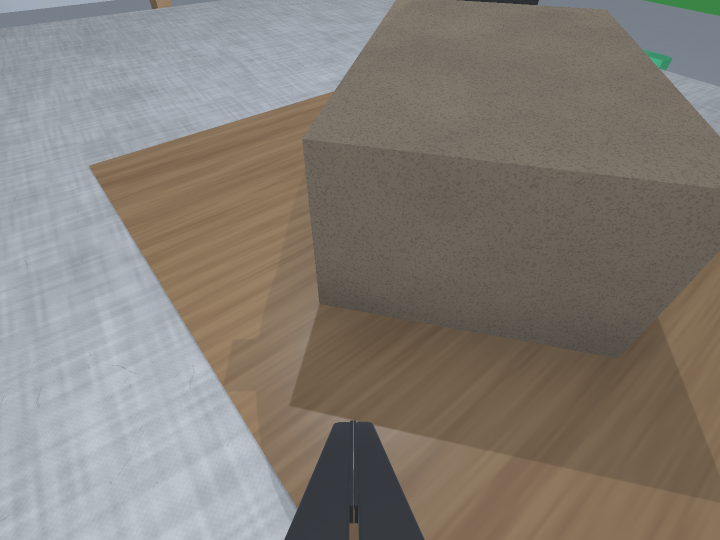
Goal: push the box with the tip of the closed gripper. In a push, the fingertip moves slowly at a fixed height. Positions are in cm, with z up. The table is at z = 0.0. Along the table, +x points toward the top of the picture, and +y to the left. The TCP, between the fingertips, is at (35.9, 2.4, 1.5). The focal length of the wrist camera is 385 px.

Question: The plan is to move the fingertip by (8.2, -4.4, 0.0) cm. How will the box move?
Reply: It slides along with almost no turn.

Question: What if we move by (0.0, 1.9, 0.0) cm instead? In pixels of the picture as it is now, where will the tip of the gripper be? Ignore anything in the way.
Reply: (299, 427)

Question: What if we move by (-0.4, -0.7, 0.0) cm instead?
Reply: (374, 439)

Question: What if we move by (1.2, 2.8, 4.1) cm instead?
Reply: (261, 332)

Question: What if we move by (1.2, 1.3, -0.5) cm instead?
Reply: (321, 401)
